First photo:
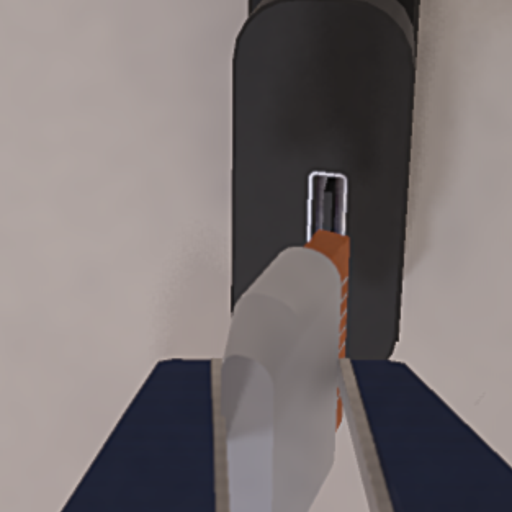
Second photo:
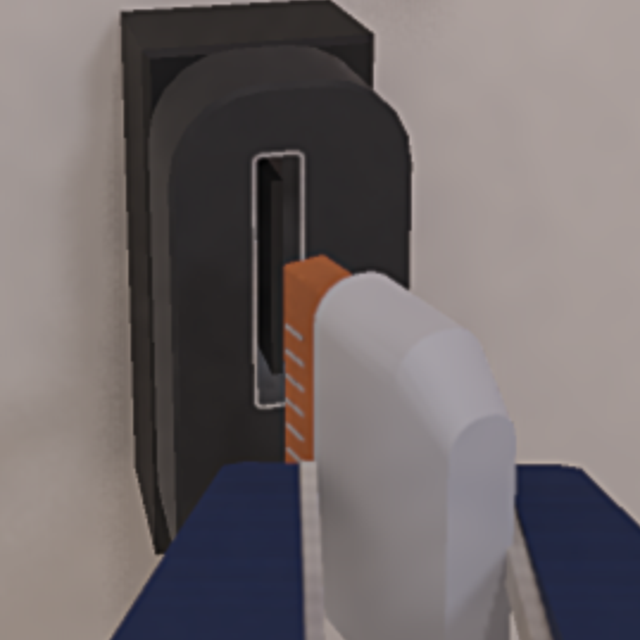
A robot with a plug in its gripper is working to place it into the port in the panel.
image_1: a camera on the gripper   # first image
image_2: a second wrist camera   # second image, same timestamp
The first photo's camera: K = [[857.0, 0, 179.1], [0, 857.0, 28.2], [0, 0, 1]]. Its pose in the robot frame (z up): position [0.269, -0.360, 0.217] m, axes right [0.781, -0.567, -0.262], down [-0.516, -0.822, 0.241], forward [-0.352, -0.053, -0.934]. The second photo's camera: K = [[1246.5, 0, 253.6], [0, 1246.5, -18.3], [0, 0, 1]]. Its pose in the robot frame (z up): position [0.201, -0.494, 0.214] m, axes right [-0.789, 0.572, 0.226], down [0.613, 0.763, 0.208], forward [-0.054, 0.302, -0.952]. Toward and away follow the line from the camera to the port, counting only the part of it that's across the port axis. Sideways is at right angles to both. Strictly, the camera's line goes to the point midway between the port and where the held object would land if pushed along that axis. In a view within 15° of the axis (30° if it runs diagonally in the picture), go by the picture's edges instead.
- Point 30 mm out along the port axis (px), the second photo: [351, 411]
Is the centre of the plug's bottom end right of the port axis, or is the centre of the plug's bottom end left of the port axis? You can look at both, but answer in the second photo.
Left
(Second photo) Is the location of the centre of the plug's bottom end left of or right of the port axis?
Left
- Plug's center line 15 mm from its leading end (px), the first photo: [291, 384]
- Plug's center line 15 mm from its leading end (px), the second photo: [385, 475]
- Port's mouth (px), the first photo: [325, 260]
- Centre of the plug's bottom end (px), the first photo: [330, 327]
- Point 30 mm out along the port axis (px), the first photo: [304, 360]
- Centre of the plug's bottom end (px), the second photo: [304, 403]
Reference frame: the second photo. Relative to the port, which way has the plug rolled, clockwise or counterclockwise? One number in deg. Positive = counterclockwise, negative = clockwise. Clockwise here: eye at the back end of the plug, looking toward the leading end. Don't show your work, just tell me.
0
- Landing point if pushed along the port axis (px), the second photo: [253, 300]
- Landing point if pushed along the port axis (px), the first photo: [343, 251]
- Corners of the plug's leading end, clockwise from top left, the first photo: [318, 227], [350, 235], [342, 422], [312, 411]
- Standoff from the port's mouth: 23.9 mm
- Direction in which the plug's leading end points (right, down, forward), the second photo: [-0.47, -0.17, 0.86]
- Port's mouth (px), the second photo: [278, 282]
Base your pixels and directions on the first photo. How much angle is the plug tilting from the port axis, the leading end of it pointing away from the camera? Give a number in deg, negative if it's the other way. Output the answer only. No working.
-3
